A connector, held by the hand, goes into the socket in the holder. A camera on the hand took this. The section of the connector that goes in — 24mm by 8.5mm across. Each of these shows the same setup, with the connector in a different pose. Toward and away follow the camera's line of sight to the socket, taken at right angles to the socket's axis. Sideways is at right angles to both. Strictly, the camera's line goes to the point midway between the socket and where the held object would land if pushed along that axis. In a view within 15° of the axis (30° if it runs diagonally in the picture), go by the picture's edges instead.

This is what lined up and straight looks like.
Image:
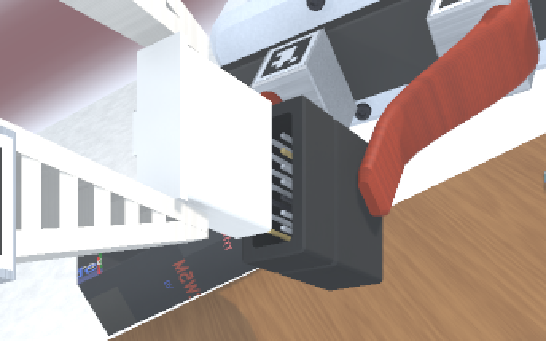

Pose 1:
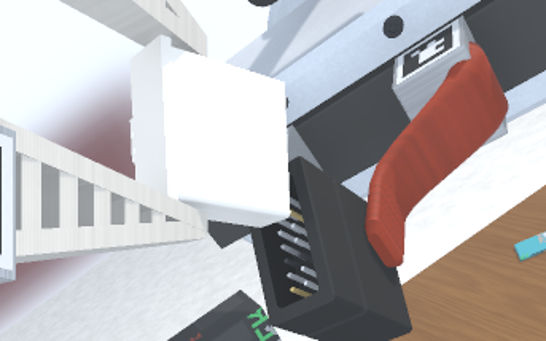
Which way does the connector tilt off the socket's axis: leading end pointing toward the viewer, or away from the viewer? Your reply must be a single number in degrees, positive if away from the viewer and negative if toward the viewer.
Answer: -8

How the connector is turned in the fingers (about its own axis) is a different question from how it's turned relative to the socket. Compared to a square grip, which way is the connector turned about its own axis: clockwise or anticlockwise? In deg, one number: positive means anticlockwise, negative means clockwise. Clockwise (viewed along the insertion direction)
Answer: 0

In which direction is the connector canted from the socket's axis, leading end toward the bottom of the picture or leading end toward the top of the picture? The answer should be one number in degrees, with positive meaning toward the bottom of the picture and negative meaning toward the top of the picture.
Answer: -13

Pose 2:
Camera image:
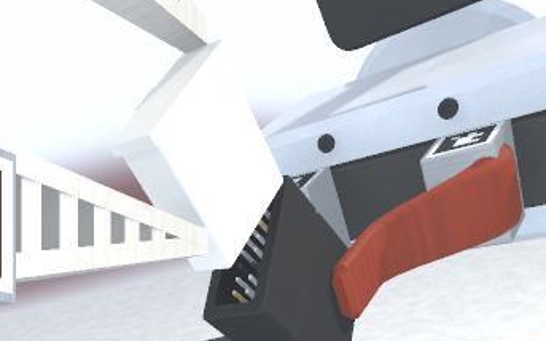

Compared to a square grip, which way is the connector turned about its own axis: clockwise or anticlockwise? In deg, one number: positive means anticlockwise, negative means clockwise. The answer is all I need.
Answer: -6

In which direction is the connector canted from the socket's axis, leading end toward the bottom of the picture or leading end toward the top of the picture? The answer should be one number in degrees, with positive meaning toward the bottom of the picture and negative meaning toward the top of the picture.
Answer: 14

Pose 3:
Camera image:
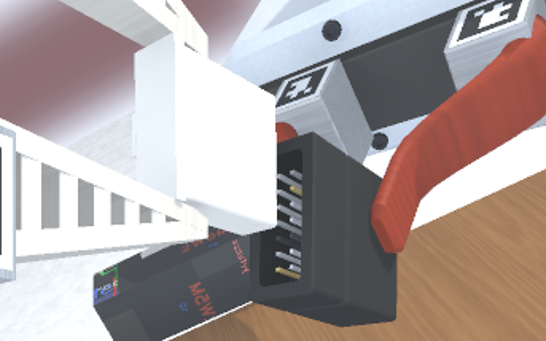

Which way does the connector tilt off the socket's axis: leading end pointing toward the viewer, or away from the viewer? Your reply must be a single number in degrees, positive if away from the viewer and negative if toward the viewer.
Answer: 0

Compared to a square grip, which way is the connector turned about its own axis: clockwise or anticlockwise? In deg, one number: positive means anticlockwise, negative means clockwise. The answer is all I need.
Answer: 0

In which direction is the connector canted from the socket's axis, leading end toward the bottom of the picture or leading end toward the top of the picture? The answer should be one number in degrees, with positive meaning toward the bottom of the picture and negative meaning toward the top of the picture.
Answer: -3

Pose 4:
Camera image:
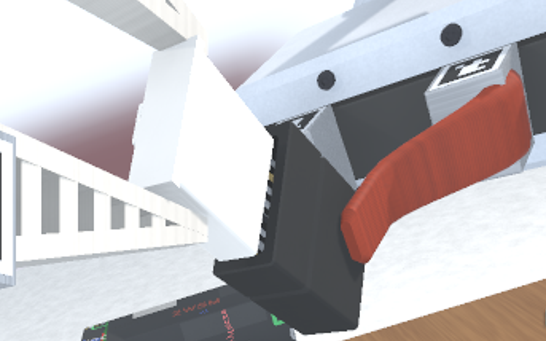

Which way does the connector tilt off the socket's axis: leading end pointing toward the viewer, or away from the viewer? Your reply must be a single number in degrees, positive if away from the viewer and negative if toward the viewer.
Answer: 2

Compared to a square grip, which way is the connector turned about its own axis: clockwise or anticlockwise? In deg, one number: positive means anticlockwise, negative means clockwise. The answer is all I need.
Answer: -1

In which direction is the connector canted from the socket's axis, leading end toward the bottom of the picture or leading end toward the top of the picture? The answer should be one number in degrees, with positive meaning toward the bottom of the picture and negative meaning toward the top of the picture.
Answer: 4

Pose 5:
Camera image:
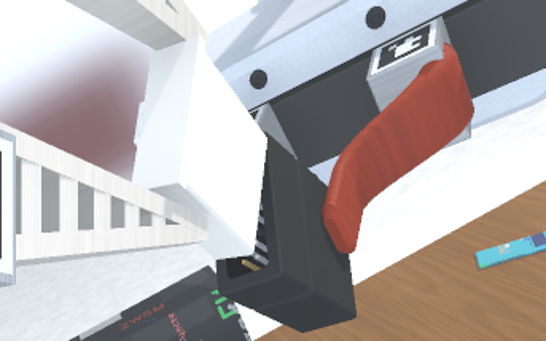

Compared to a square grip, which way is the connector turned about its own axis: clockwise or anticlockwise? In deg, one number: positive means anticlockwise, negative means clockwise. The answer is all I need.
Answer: -1

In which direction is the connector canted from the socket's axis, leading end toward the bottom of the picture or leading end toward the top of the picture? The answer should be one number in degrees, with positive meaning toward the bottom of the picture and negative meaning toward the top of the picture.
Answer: 9

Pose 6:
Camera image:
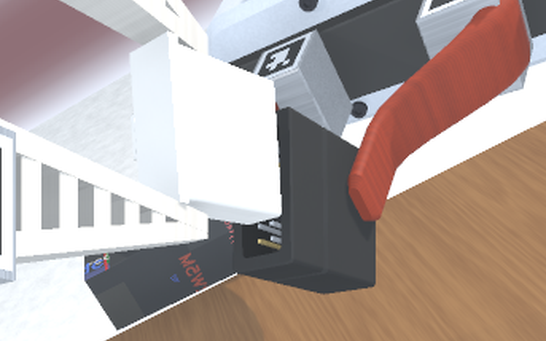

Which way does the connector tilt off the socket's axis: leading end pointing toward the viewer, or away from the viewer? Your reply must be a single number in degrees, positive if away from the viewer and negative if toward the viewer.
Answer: -1

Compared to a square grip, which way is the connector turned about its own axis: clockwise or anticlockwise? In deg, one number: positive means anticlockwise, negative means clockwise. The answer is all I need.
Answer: 0

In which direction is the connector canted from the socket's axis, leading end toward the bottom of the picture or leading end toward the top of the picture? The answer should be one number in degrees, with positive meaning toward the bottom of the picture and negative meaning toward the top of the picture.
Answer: -6
